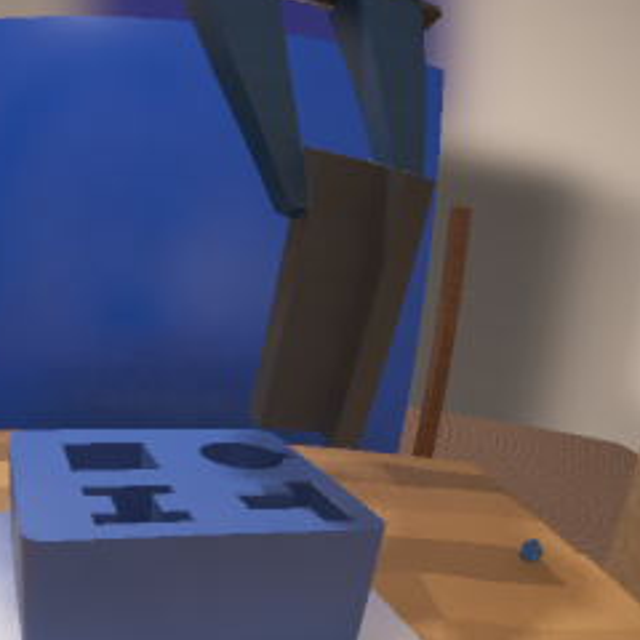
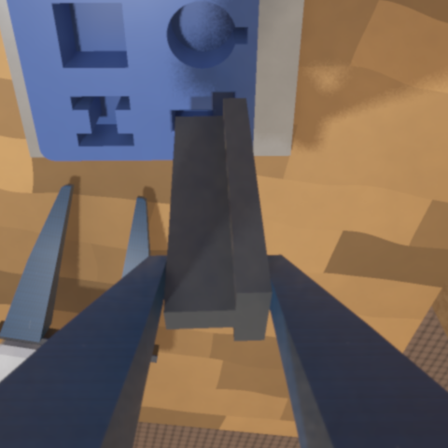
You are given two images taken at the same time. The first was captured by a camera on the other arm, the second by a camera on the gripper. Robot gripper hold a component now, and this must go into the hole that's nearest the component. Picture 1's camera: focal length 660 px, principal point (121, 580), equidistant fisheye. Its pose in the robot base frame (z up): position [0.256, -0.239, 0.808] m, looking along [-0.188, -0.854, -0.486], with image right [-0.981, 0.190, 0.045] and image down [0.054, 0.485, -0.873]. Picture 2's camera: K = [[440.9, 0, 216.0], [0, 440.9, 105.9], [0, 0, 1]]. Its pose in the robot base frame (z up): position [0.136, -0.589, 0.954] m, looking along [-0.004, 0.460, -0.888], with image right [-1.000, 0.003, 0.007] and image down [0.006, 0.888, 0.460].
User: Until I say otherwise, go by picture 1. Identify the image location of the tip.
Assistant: (296, 422)
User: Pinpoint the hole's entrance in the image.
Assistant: (289, 500)
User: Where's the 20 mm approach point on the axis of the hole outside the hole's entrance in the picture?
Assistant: (297, 451)
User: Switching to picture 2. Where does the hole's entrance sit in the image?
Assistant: (203, 121)
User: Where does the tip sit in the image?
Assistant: (210, 125)
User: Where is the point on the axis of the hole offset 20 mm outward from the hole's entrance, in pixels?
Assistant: (202, 138)
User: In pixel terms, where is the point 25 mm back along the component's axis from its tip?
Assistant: (211, 158)
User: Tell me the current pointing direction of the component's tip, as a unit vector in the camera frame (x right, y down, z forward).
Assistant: [-0.03, -0.64, 0.77]
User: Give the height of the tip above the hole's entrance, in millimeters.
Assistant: 27.7 mm
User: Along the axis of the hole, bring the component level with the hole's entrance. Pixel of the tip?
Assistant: (210, 102)
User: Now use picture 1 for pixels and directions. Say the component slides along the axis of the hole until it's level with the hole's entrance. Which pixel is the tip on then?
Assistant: (287, 487)
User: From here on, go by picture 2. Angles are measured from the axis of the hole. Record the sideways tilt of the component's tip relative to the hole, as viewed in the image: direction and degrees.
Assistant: Left, 2°
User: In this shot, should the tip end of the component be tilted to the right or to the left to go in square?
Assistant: It should be tilted to the right.
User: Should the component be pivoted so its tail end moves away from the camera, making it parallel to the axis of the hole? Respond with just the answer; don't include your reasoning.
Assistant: no
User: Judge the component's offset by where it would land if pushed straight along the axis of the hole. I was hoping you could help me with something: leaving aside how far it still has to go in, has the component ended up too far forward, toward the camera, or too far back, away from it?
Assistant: forward
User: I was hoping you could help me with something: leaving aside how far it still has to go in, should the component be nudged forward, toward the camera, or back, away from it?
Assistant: back
